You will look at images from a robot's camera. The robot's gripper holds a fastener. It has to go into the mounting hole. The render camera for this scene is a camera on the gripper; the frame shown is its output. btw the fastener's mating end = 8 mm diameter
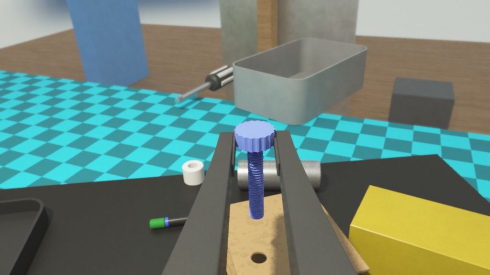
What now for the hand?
Shift the fastener 1 mm to the right. Then slide it straight in.

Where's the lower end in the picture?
x=256, y=215

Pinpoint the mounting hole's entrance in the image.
x=259, y=256

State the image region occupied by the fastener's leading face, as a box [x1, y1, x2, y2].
[249, 210, 263, 219]

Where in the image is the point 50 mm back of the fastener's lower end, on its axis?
x=254, y=133

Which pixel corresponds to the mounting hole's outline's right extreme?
x=266, y=256

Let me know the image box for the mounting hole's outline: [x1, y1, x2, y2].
[251, 251, 266, 262]

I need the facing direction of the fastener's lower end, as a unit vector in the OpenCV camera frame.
[0.03, 0.88, 0.47]

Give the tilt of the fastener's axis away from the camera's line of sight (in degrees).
50.2 degrees

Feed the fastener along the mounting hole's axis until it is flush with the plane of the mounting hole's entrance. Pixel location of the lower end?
x=258, y=256

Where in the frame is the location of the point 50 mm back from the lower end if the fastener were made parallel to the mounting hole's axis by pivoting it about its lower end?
x=254, y=133

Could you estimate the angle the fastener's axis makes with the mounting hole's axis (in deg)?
0.2 degrees
